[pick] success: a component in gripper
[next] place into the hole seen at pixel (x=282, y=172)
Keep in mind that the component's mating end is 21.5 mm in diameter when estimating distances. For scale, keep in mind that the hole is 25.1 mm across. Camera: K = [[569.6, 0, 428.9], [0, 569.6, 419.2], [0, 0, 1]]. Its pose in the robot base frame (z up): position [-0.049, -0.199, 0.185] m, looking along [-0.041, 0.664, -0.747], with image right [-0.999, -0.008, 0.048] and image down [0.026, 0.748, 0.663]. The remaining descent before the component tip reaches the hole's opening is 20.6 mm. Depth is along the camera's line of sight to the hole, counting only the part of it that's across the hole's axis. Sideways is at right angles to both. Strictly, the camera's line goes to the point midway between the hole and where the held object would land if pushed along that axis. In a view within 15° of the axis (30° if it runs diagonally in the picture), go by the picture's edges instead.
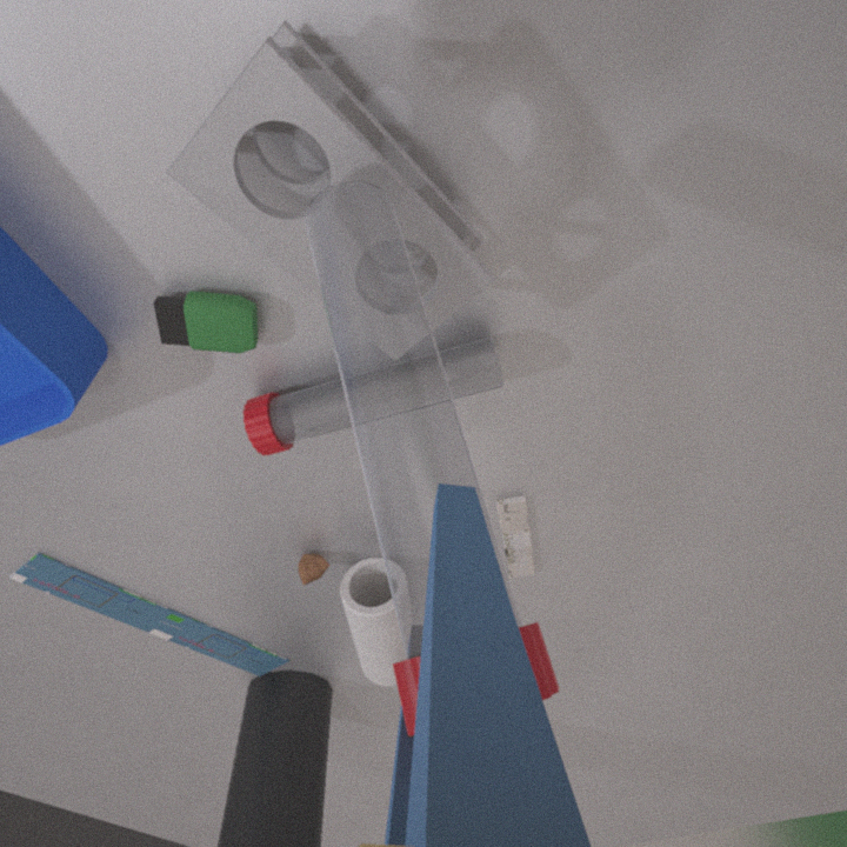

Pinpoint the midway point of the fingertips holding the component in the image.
[437, 572]

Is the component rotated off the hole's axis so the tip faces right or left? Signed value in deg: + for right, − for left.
-21

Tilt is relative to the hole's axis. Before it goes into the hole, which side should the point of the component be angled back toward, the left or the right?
It should be angled back toward the right.

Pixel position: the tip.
[348, 213]

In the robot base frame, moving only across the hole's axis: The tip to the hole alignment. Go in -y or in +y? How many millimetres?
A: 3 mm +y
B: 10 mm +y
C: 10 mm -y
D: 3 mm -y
D

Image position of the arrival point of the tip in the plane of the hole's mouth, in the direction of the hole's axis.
[353, 183]

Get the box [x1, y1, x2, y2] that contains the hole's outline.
[233, 121, 331, 219]

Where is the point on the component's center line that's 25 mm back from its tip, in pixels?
[371, 298]

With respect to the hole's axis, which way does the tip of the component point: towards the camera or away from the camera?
Towards

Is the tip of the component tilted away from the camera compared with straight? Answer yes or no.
no

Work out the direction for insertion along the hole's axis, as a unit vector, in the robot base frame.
[0.00, 0.00, -1.00]

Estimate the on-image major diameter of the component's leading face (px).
80

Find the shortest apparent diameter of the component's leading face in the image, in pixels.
58

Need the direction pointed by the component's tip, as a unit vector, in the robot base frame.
[0.22, -0.43, -0.88]

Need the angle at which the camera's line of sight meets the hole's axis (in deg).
21
